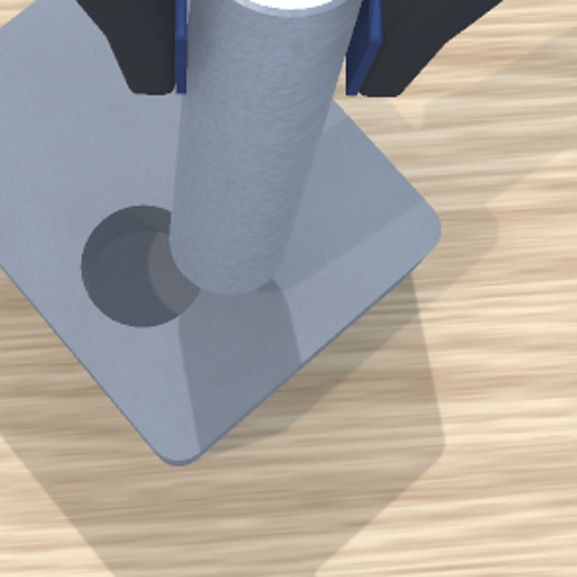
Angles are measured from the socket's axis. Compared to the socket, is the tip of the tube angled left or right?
Left.
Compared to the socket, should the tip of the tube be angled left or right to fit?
Right.
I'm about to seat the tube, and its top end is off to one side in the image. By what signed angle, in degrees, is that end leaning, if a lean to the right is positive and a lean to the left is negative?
2.4°
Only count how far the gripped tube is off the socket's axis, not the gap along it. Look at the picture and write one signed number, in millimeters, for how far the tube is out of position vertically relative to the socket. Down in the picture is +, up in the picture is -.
-2.3 mm
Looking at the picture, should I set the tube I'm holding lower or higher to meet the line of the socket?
lower
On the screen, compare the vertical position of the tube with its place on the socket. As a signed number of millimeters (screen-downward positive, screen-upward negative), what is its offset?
-2.3 mm
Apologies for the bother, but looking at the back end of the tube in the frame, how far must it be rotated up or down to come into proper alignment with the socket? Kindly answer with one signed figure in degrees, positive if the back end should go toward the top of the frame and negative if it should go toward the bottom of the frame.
-11.3°
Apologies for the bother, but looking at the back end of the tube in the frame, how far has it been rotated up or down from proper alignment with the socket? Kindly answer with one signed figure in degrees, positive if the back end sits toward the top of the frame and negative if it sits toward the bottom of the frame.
+11.3°
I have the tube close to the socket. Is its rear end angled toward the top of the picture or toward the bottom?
Top
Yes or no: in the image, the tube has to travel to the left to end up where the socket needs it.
Yes
